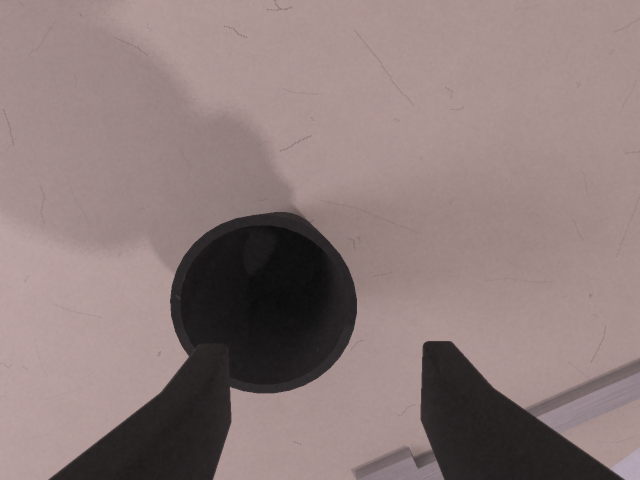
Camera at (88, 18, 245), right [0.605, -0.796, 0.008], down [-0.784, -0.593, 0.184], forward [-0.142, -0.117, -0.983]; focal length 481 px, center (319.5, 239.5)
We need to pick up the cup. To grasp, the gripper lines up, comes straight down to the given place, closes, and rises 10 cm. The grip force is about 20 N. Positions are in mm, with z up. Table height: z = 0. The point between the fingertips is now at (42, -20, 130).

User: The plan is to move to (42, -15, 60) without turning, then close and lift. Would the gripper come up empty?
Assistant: No

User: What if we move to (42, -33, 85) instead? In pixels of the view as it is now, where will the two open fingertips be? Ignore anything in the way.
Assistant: (283, 345) and (423, 343)

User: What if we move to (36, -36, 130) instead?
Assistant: (267, 438) and (454, 435)

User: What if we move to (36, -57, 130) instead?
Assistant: (330, 479) and (514, 477)

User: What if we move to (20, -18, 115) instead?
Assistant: (189, 412) and (356, 409)

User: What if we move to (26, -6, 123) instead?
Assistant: (158, 389) and (338, 387)

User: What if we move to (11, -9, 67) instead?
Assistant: (188, 351) and (313, 350)
